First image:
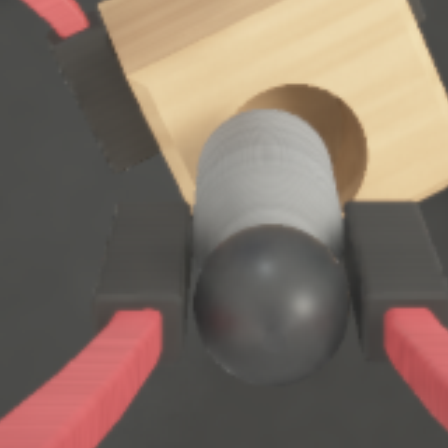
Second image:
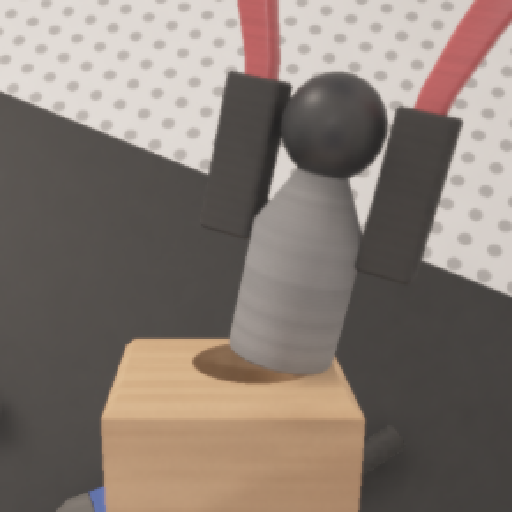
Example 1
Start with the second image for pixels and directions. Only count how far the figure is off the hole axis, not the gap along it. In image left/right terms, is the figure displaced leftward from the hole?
No

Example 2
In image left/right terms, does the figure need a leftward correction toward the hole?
Yes

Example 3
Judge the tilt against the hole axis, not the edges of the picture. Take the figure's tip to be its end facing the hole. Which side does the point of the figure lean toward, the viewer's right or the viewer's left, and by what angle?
The viewer's left, 11°

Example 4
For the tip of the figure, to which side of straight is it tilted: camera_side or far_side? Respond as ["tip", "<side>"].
["tip", "far_side"]

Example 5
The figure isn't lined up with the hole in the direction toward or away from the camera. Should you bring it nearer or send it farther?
Farther

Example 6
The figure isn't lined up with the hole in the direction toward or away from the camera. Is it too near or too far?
Too near

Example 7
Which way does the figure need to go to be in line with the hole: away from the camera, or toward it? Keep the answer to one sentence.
It needs to go away from the camera.
